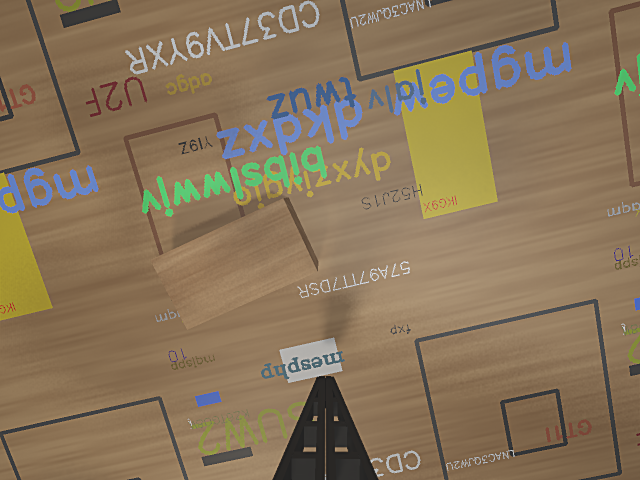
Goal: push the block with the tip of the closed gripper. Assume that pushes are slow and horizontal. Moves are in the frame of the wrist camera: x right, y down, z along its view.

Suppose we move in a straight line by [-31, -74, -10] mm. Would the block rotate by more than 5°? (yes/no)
yes
